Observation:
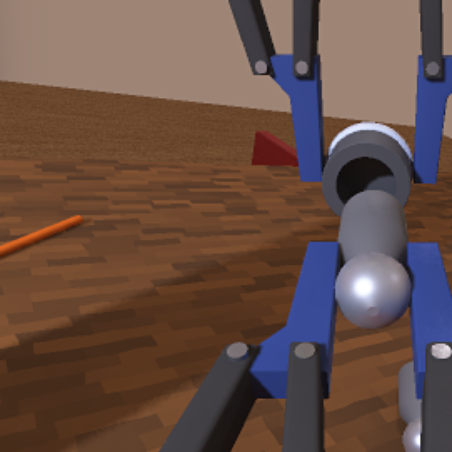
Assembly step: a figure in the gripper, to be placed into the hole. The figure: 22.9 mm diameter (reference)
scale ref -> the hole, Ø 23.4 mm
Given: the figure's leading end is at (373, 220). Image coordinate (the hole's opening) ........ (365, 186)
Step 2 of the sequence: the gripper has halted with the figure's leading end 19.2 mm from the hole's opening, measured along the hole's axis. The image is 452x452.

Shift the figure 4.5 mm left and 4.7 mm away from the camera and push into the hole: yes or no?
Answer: No. That move goes the wrong way. Swing the figure's back end 2 degrees left and 3 degrees away from the camera, pivoting on its leading end. Move the figure 4.5 mm left and 4.7 mm towards the camera. Then guide it straight in.
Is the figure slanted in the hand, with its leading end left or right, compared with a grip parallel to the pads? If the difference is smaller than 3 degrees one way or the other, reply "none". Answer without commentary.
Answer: none
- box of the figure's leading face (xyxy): [342, 191, 403, 247]
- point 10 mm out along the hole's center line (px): (364, 196)
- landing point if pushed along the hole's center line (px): (375, 199)
